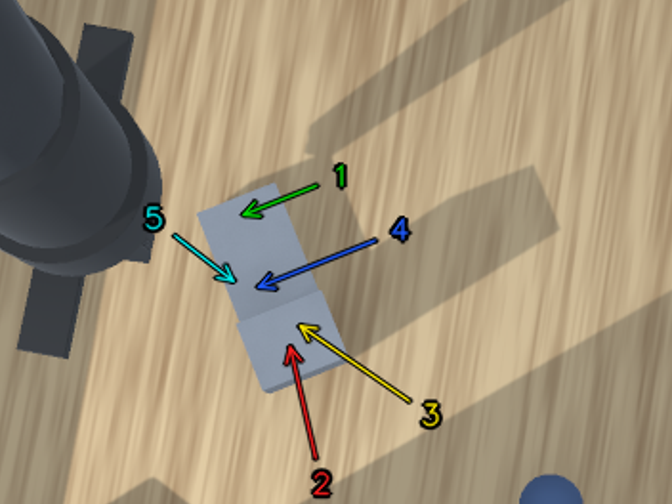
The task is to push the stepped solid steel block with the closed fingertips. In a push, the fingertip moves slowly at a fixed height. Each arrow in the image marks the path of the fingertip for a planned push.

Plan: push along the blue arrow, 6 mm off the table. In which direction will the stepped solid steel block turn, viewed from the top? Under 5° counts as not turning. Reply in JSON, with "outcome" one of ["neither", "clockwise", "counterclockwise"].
{"outcome": "counterclockwise"}
